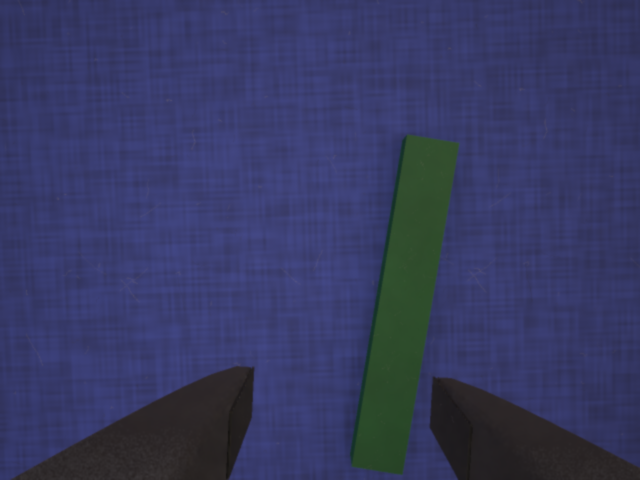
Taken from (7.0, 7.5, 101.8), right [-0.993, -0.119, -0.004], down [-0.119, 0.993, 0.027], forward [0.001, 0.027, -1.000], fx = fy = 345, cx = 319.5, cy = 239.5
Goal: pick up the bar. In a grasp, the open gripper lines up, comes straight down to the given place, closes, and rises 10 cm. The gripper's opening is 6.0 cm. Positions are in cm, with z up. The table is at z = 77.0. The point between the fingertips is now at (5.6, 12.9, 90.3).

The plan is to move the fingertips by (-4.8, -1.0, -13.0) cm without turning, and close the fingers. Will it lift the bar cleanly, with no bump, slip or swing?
Yes
